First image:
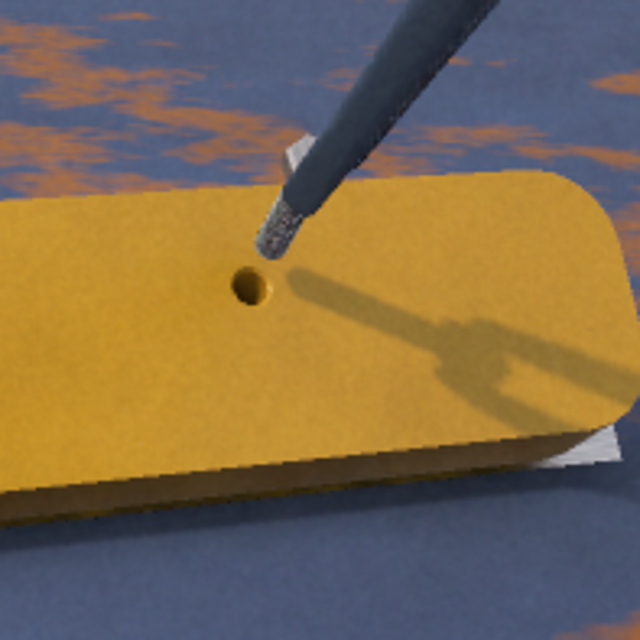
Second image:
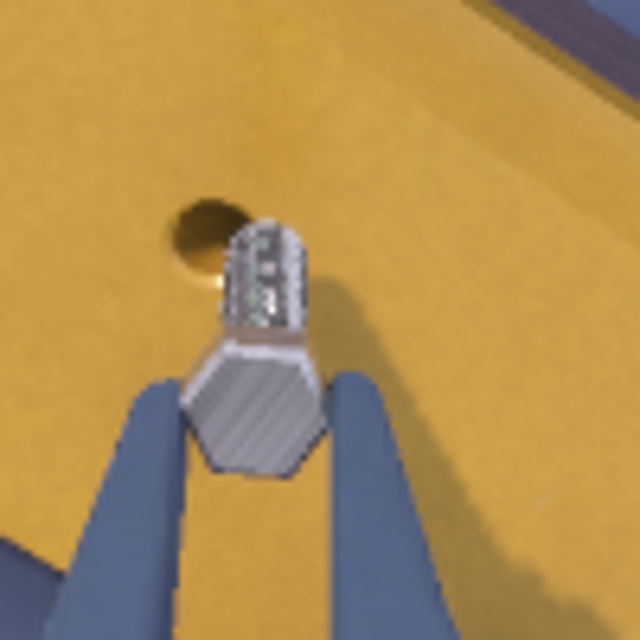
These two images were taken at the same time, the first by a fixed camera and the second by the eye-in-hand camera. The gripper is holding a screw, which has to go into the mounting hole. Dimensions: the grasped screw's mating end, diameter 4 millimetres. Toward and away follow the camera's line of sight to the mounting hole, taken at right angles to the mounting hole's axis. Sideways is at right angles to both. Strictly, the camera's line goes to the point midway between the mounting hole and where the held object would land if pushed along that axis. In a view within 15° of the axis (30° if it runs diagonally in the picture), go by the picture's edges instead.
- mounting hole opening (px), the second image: (214, 244)
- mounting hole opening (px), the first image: (251, 287)
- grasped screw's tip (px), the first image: (269, 246)
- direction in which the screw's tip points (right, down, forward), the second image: [0.01, -0.48, 0.88]
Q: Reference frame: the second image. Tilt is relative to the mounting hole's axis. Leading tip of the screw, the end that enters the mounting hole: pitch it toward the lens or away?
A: Toward the lens
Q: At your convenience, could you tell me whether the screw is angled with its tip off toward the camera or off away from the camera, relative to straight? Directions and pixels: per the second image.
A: Away
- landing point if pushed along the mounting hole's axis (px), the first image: (256, 259)
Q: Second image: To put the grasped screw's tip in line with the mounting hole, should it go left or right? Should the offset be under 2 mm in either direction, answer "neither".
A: left
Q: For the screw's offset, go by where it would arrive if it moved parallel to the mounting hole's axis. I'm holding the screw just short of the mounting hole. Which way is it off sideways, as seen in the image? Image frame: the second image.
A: Right.
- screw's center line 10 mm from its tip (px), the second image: (261, 338)
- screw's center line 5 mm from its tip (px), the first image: (282, 224)
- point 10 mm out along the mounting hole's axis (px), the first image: (283, 256)
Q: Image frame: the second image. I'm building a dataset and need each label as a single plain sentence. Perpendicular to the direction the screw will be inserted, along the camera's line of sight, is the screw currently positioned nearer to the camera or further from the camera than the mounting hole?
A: It is positioned nearer to the camera.
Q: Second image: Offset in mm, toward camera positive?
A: 2.3 mm
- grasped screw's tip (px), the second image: (267, 257)
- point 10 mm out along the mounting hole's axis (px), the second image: (196, 352)
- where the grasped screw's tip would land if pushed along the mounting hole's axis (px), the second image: (273, 211)
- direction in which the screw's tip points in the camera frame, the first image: [-0.27, 0.42, 0.86]
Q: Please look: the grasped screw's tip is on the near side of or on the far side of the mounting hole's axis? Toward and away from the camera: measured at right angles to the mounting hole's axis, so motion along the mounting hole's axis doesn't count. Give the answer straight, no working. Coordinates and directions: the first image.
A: far side
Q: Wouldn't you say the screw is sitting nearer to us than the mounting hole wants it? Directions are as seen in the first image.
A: No
